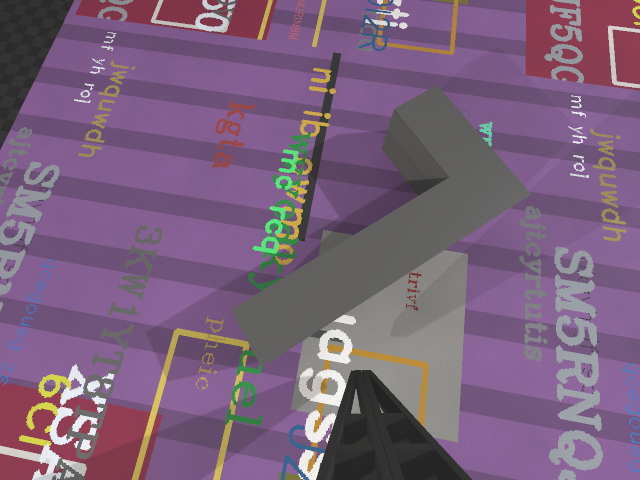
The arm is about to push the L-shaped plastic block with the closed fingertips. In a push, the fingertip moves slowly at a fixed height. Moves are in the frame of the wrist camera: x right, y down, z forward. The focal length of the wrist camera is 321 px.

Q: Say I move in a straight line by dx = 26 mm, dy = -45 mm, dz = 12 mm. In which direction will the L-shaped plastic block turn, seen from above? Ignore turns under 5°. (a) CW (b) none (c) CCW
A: b

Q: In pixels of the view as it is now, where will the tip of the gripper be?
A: (419, 253)
